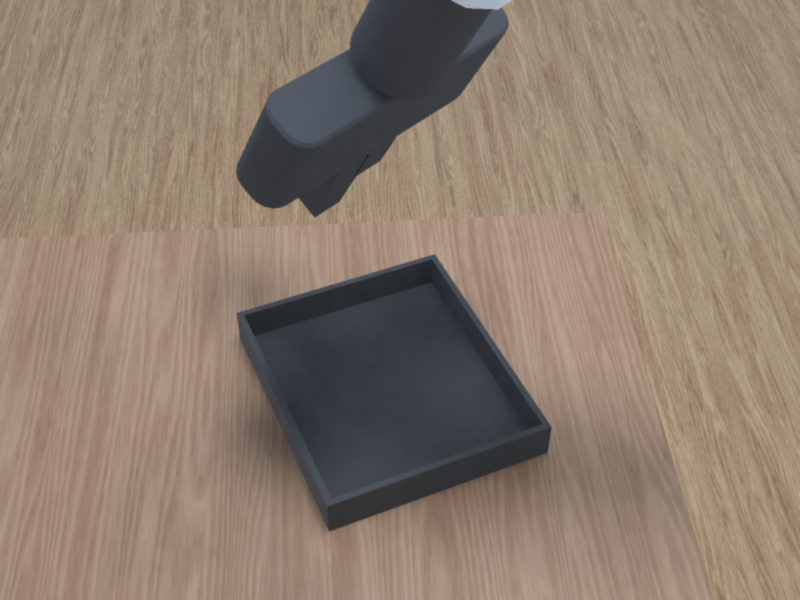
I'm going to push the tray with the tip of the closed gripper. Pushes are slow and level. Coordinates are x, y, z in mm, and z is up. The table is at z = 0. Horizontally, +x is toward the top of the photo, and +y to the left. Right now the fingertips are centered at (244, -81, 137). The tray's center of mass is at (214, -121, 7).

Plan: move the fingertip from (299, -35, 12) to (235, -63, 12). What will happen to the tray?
It slides, and turns counterclockwise by about 20° (seen from above).
